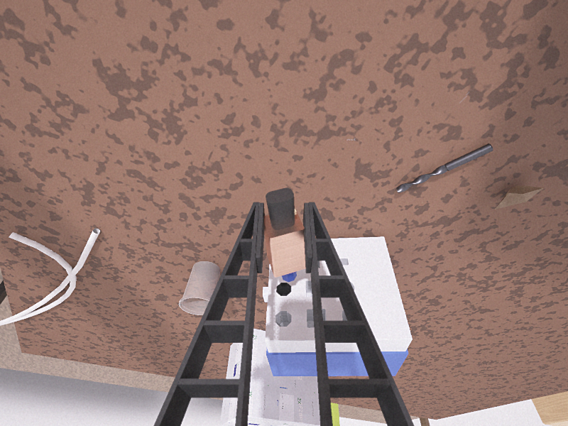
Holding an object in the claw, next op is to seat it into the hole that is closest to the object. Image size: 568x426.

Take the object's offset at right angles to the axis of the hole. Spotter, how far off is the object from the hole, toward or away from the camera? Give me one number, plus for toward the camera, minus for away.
+4.5 mm

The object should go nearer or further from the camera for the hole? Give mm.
Further, 4.5 mm.

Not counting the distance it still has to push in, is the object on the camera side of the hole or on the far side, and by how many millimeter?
On the camera side, 4.5 mm.

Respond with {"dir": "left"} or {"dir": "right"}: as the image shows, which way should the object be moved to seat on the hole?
{"dir": "left"}

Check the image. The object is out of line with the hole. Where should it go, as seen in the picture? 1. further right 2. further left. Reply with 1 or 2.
2
